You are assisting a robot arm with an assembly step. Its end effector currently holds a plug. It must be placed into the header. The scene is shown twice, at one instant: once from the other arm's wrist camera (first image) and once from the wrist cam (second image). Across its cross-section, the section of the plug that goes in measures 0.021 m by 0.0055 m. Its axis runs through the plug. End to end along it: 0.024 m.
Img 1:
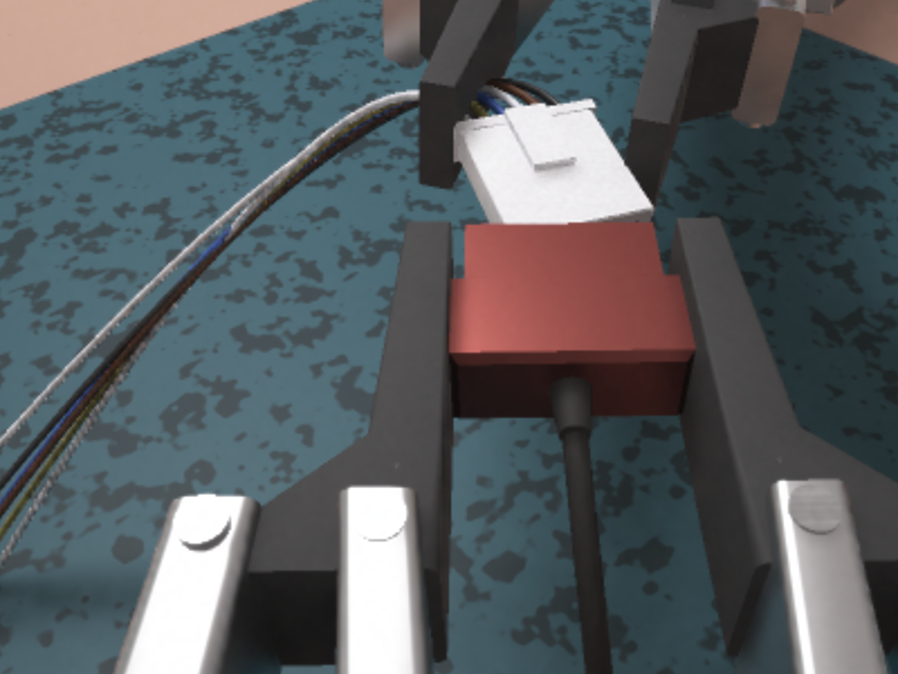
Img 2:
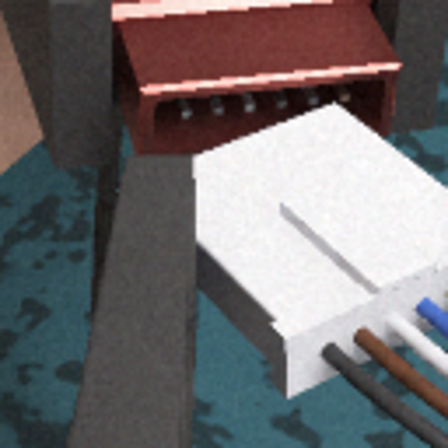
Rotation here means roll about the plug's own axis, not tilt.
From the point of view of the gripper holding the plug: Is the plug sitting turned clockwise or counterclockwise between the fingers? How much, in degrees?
counterclockwise, 2 deg
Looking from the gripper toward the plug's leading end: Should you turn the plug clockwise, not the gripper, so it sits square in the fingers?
yes
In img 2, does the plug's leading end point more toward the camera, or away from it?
away
